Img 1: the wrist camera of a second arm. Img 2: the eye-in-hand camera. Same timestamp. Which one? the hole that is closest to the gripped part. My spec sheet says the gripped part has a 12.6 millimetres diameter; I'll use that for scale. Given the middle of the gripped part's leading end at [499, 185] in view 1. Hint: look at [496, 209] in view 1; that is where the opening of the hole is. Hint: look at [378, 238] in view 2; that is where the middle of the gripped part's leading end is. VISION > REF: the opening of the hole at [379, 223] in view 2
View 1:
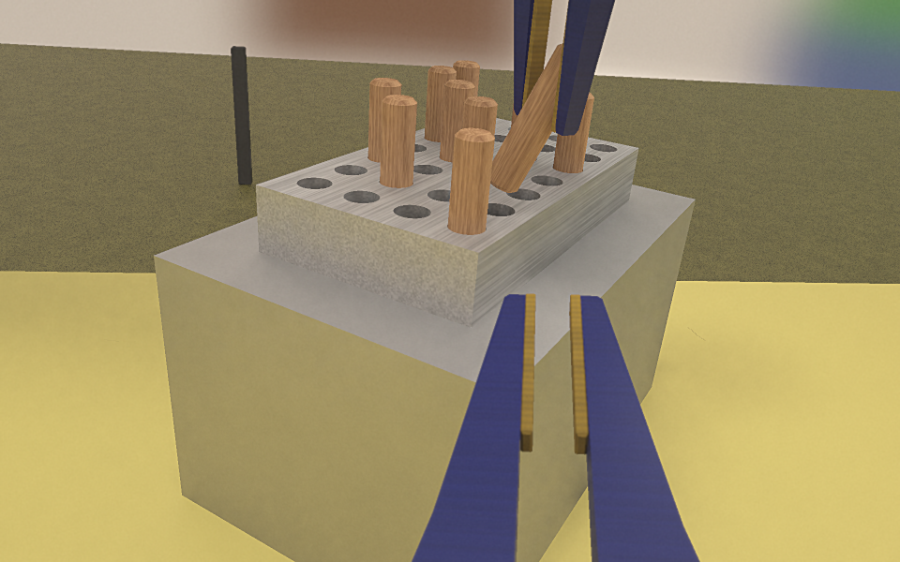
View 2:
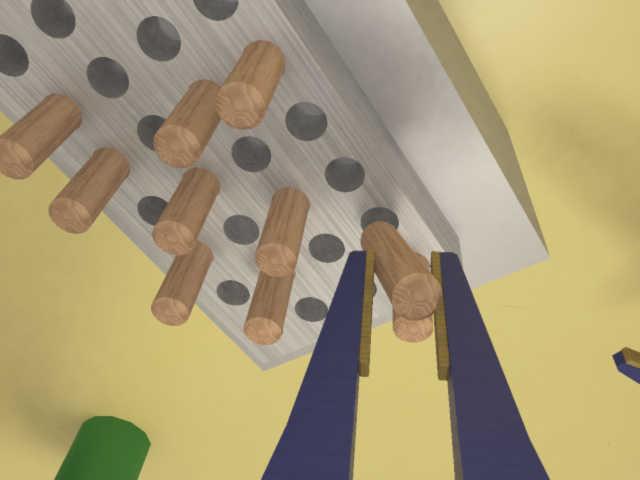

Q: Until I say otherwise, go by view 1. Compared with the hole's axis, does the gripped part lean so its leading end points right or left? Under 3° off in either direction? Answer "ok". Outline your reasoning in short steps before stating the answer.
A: Leading end at [499, 185]
30 mm back along its center line: [543, 108]
If it were straight, that would be at [509, 98]
The difference has a component of 35.5 px right
At about 3.04 px/mm, that's 35.5 / 3.04 = 11.7 mm
Its back end leans asin(11.7 / 30) = 23° that way, so its leading end points left
Final answer: left
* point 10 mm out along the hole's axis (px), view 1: [499, 182]
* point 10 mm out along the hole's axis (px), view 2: [378, 240]
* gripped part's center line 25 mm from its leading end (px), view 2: [395, 264]
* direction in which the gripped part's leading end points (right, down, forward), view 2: [-0.09, -0.29, 0.95]
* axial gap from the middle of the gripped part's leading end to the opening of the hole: 9.1 mm
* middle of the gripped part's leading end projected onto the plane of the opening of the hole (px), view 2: [379, 222]
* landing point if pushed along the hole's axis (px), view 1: [497, 209]
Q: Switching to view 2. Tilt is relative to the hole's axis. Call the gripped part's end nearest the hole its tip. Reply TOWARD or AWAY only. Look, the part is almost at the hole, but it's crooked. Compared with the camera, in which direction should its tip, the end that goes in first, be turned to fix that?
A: TOWARD
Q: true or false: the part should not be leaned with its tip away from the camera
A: true
